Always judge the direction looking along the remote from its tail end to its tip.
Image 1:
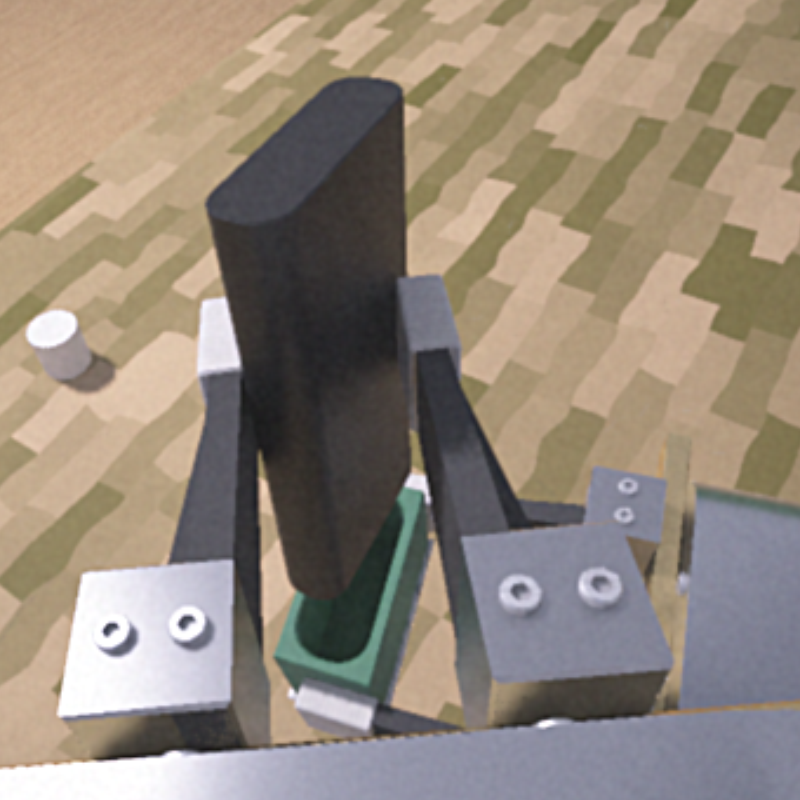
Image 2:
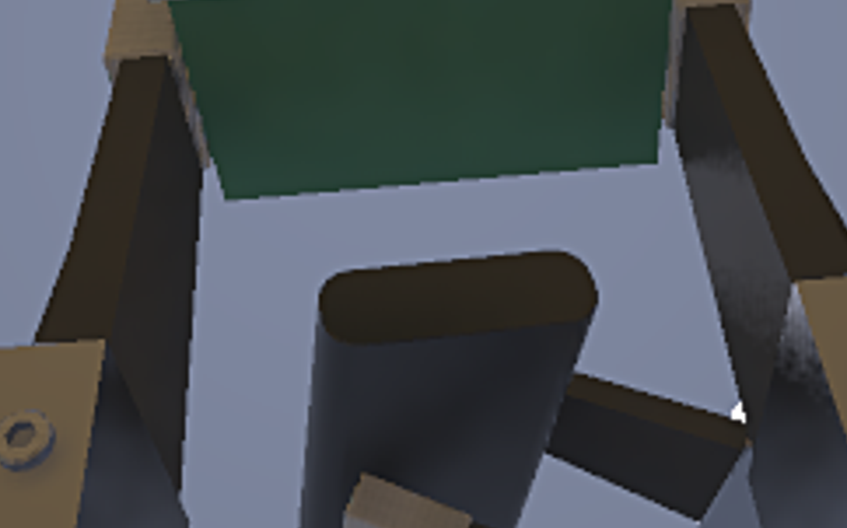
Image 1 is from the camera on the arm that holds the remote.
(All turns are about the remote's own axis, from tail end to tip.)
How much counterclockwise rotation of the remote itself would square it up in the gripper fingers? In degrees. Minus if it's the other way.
32
